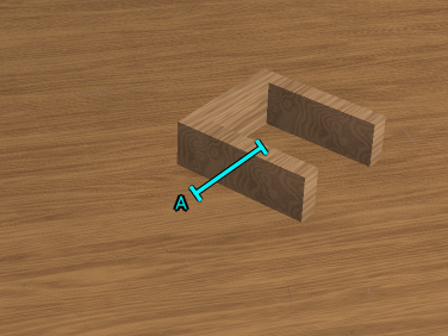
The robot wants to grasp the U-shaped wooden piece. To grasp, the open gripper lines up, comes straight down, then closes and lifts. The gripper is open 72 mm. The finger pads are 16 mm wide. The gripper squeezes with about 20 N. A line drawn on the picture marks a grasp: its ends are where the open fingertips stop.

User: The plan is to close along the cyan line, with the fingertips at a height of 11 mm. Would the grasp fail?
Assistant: No.
